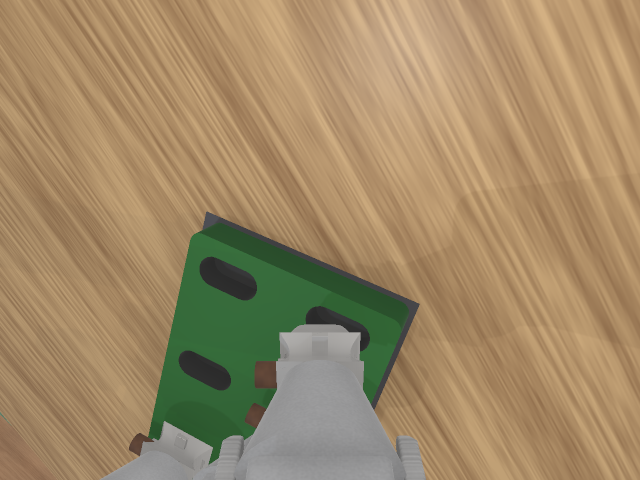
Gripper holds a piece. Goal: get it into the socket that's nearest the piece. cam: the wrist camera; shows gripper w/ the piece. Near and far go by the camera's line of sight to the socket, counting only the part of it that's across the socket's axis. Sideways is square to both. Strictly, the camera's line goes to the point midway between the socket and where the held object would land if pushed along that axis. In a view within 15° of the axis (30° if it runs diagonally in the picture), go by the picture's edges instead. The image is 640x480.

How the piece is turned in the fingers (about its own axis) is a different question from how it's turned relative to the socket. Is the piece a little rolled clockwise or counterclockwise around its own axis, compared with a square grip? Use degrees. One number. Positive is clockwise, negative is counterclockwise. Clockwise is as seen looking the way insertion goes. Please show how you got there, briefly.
Across its tip, its midline runs from (292,335) to (347,335)
Square in the fingers, that would run from (292,335) to (347,335)
So it's rolled about 0°
=> 0
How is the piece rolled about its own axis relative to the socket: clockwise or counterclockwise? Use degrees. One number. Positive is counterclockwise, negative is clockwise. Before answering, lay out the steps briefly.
Across its tip, its midline runs from (292,335) to (347,335)
Matched to the socket, that would run from (293,328) to (346,341)
So it's rolled about 16° counterclockwise
=> 16
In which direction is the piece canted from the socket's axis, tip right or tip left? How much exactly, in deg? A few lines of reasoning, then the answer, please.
Tip at (319,335)
50 mm back along its center line: (319,452)
If it were straight, that would be at (252,426)
The difference has a component of 70.3 px right
At about 4.1 px/mm, that's 70.3 / 4.1 = 17.1 mm
Its rear end leans asin(17.1 / 50) = 20° that way, so its tip points left
=> 20 deg left
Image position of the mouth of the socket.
(337,329)
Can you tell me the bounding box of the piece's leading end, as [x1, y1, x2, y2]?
[292, 324, 347, 345]
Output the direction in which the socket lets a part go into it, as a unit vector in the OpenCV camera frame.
[0.33, -0.29, 0.90]
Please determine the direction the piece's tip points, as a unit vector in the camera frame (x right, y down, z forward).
[0.00, -0.41, 0.91]
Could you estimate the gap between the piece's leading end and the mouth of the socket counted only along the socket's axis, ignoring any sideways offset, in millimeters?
11.3
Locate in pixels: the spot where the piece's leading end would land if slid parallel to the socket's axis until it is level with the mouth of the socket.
(330,320)
